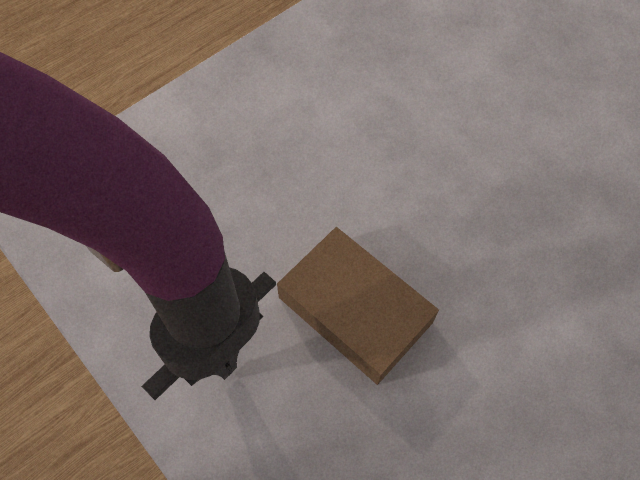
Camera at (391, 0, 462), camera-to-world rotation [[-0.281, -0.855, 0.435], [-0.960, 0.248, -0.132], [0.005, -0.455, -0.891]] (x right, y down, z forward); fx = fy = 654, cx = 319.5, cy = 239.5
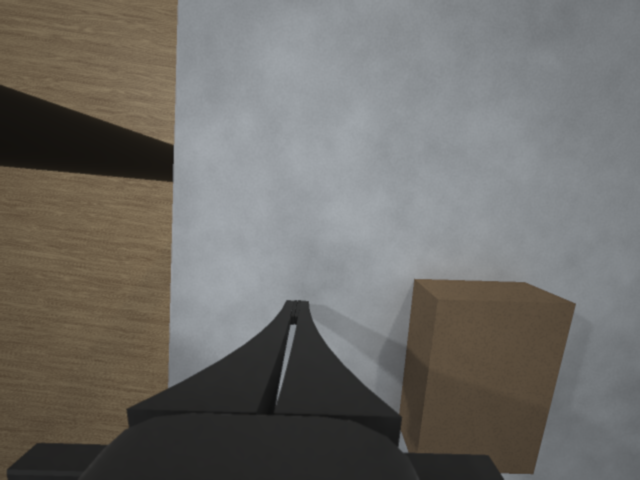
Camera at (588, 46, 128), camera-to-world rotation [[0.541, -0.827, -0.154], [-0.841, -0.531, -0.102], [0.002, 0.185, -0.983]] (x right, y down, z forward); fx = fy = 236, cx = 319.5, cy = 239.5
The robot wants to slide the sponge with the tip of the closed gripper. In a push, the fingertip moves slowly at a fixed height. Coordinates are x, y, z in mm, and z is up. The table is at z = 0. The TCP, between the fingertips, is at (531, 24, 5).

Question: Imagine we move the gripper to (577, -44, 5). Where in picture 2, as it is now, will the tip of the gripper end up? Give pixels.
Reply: (443, 301)

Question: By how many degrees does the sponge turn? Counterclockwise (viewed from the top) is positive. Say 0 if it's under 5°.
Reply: -18
